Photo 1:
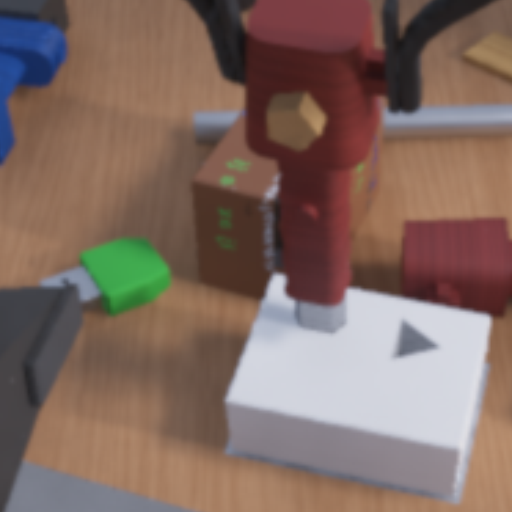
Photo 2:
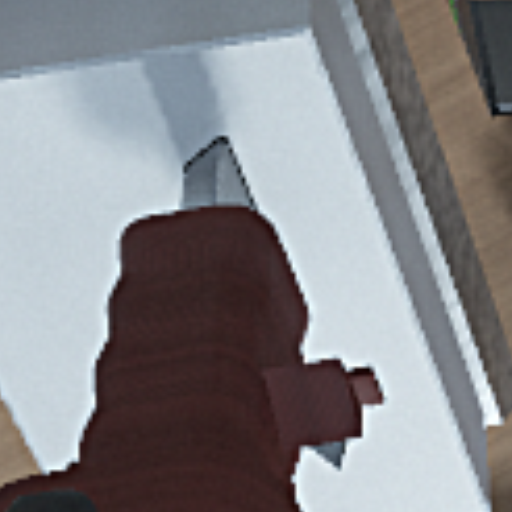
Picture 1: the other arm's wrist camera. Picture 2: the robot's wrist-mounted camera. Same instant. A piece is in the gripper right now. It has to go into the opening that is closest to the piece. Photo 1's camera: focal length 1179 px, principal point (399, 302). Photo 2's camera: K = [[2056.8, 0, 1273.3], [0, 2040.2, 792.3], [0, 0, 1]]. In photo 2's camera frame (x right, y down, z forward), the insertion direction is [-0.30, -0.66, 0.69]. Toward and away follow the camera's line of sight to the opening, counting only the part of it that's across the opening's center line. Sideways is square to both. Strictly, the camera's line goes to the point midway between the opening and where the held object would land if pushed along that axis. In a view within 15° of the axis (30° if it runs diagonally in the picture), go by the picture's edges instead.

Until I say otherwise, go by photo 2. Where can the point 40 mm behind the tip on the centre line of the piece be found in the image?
(196, 444)
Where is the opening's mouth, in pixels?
(226, 204)
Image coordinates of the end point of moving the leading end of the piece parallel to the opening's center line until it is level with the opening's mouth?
(226, 204)
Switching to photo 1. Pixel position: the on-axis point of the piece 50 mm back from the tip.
(314, 167)
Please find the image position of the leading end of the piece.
(318, 322)
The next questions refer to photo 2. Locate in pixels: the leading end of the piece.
(226, 205)
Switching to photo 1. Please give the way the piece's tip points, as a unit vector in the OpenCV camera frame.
[-0.04, 0.62, 0.78]
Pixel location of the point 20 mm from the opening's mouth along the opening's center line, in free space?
(317, 266)
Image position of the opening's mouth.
(318, 323)
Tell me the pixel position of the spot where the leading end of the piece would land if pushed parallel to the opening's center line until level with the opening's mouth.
(318, 323)
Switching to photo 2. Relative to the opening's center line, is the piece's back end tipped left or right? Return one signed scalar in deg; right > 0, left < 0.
0
